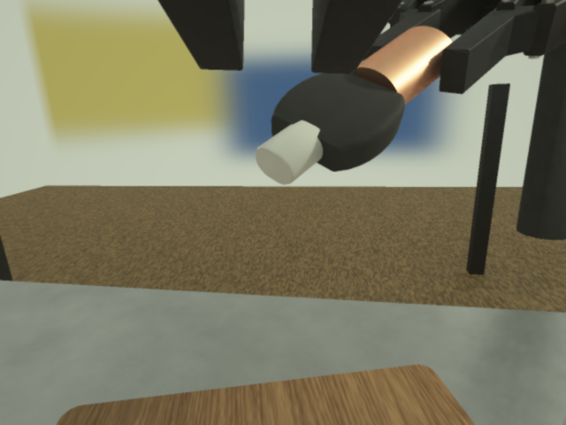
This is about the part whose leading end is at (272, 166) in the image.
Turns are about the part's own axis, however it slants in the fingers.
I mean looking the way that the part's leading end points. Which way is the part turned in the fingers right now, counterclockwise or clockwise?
counterclockwise
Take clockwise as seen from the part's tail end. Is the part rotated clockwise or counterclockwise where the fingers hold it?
counterclockwise
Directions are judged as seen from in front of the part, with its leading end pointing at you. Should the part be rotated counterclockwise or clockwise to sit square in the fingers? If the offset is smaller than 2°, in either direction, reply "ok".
counterclockwise
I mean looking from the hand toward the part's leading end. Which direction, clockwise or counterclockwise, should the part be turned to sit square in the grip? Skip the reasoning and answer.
clockwise
